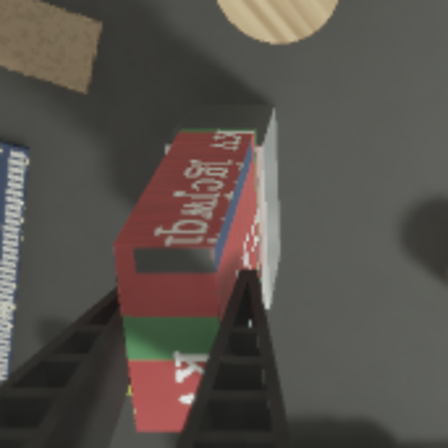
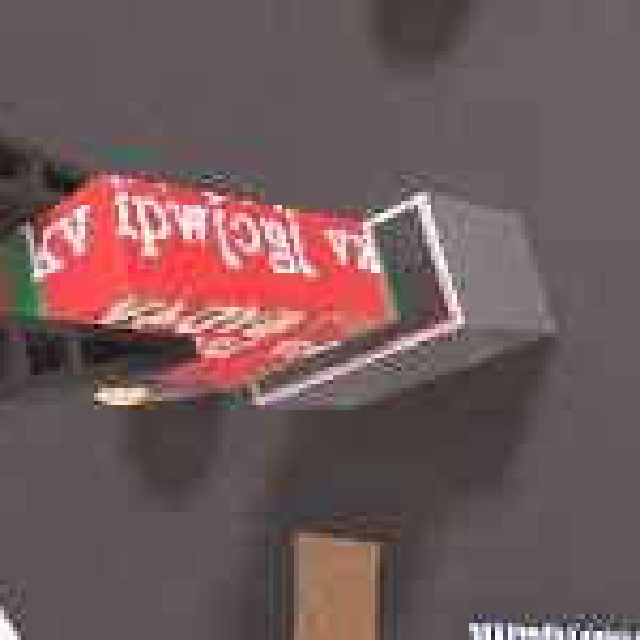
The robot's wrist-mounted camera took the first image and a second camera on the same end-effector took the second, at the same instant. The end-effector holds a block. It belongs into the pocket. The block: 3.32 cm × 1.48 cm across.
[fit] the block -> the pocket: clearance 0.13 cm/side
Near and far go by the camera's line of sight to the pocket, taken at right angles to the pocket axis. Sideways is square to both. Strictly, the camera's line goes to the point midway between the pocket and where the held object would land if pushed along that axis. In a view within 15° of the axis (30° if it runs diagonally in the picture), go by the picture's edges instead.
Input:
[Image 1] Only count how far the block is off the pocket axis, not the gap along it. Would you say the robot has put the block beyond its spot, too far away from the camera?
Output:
No
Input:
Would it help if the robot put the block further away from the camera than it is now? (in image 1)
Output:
Yes
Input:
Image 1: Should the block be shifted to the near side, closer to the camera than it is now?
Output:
No
